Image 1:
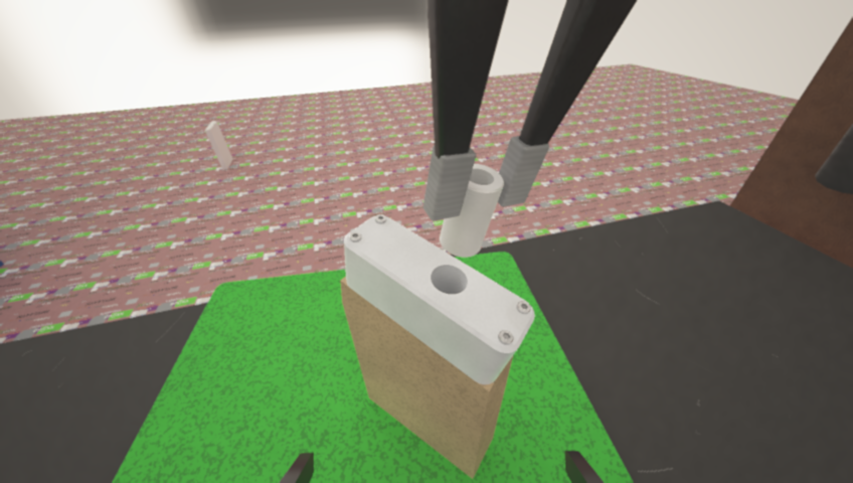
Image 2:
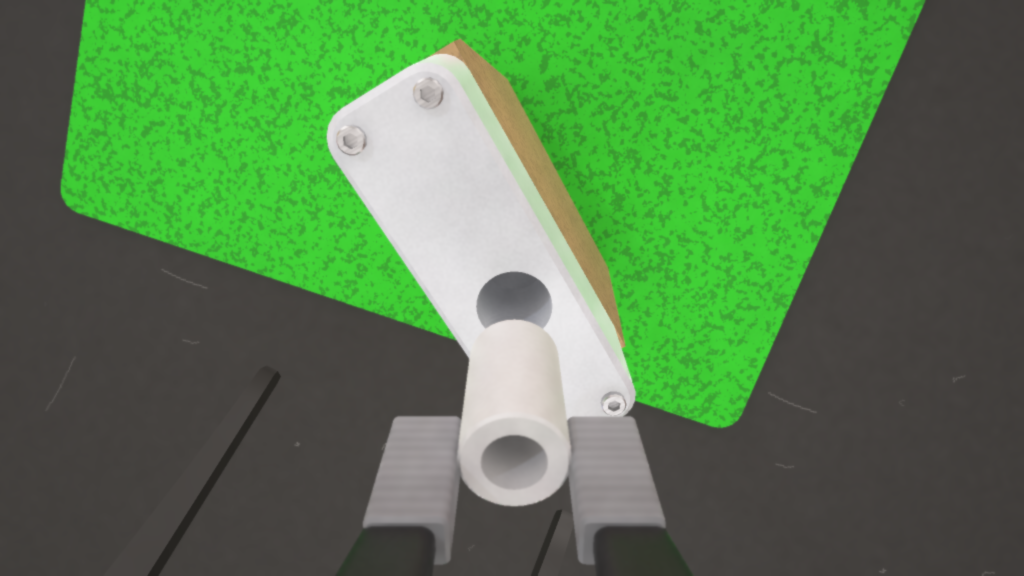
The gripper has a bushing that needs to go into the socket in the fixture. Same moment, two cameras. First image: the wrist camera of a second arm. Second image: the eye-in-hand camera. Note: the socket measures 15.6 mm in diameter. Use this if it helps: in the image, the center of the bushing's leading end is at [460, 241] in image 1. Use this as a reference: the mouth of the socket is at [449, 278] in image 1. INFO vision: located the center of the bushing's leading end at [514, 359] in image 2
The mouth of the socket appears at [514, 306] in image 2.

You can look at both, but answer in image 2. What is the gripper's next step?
It's lined up and straight, so slide it straight in.
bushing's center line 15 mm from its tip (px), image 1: [469, 209]
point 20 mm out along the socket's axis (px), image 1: [459, 245]
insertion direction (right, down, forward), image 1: [-0.14, 0.71, 0.70]
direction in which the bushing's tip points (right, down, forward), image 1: [-0.14, 0.71, 0.70]
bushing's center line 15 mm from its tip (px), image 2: [514, 408]
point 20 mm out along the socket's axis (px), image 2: [514, 354]
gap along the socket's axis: 21.9 mm
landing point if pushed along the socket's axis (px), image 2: [514, 306]
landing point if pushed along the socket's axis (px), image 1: [449, 278]

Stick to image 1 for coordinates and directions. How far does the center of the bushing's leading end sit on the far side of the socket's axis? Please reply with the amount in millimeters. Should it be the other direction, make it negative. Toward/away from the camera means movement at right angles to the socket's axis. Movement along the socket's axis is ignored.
0.0
